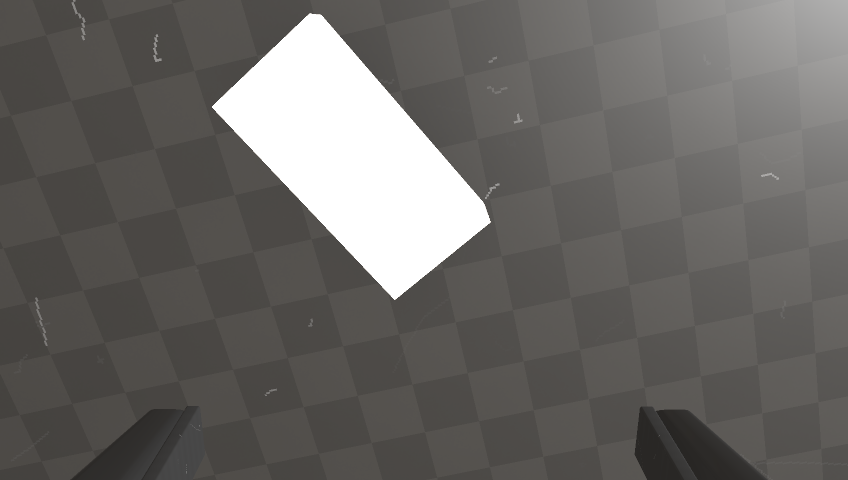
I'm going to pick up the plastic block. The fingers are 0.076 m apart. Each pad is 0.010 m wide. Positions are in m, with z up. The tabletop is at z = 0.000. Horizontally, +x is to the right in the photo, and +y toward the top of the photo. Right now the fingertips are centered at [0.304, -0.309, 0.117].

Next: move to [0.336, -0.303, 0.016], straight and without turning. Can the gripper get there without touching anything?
No.

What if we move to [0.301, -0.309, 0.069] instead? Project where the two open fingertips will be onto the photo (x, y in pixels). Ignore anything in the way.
[249, 317] and [562, 318]

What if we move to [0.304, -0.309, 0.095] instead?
[236, 369] and [604, 369]

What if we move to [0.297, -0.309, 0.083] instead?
[218, 342] and [558, 343]

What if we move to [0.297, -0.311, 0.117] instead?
[163, 439] and [594, 439]

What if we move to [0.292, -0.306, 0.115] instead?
[139, 403] and [569, 404]

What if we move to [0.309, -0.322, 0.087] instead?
[273, 399] and [612, 400]
